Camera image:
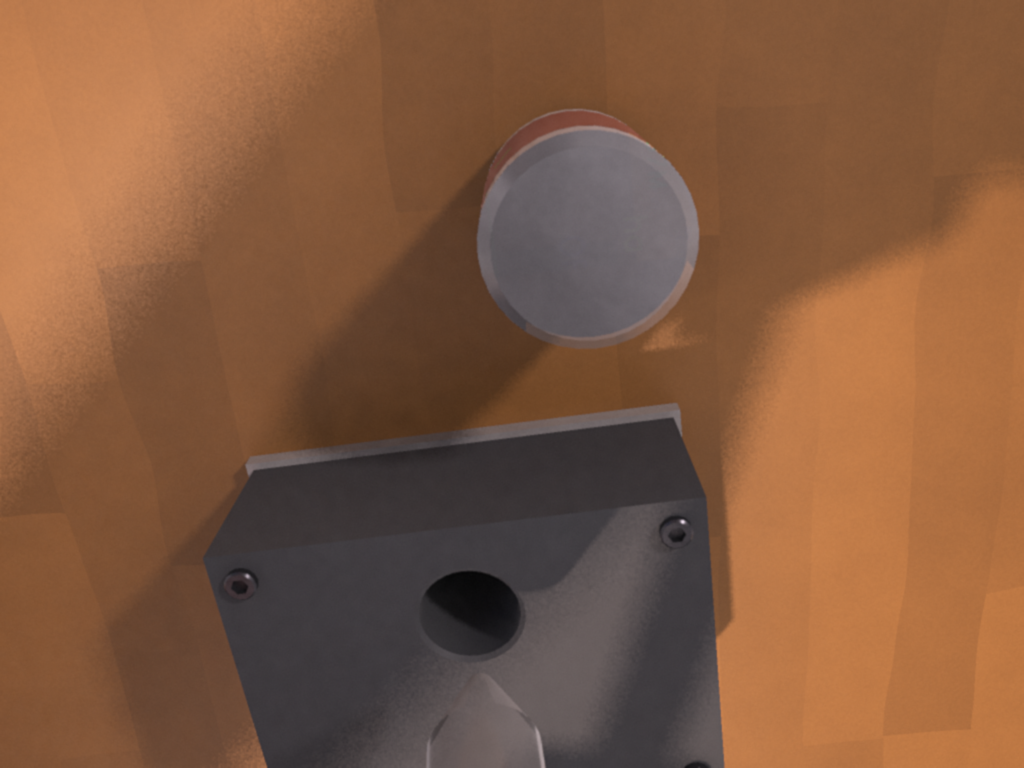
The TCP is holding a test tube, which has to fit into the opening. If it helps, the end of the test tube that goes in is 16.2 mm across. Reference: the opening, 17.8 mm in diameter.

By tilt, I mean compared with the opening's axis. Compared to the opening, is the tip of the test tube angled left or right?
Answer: Left.

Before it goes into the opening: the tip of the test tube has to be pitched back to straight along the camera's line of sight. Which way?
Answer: Toward the lens

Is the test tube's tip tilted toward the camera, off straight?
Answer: No.

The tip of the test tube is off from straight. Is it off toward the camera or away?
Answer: away

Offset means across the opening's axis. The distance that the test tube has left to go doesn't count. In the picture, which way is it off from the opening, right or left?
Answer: right

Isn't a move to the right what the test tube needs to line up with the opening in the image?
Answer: No

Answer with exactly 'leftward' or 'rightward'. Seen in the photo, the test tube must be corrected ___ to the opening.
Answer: leftward
